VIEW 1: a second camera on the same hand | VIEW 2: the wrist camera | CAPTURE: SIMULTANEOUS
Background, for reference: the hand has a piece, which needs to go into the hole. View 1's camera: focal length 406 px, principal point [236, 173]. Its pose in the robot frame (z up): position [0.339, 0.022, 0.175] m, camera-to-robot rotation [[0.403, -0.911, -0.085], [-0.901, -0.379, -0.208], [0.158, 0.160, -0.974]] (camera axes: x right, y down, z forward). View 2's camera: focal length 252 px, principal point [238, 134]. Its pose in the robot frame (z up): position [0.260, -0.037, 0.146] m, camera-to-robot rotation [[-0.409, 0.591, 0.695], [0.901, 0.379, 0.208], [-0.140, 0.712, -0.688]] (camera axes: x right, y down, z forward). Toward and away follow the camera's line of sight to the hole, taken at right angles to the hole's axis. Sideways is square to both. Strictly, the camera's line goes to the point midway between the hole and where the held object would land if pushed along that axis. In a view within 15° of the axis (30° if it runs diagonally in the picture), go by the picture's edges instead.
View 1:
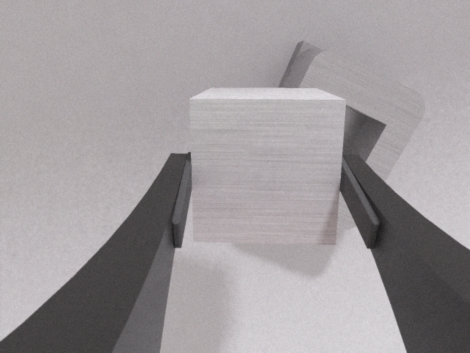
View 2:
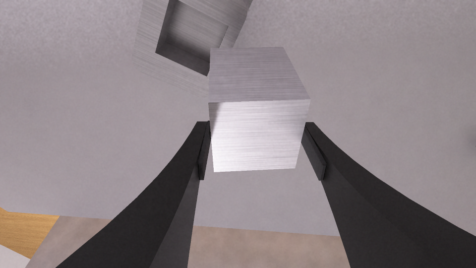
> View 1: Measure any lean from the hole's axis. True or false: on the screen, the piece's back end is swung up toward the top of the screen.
True
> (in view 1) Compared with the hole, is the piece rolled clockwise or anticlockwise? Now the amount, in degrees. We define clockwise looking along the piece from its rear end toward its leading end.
25° anticlockwise
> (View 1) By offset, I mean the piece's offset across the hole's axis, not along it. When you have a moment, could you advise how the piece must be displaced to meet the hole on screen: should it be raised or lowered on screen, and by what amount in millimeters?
Lowered, 11.5 mm
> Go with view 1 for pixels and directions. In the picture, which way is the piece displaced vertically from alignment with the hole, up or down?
Up
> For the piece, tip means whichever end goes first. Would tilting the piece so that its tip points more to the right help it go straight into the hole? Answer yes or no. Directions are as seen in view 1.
no
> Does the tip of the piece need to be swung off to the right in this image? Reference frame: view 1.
No.
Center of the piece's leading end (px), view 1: [262, 139]
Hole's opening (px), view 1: [332, 144]
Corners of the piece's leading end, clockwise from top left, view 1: [211, 87], [316, 88], [311, 188], [213, 187]
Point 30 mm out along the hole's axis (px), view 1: [355, 162]
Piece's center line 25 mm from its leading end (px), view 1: [263, 153]
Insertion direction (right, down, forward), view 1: [-0.09, -0.30, 0.95]
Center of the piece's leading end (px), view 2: [246, 80]
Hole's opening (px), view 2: [190, 39]
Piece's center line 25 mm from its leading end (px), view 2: [250, 104]
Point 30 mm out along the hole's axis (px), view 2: [178, 56]
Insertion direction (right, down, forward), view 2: [0.07, -0.61, 0.79]
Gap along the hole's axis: 34.7 mm
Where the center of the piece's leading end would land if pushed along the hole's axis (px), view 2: [248, 58]
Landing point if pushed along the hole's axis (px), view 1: [251, 122]
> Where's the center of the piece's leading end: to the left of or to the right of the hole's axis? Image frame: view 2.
Right
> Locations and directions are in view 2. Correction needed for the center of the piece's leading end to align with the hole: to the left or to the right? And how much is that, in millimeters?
40.9 mm left
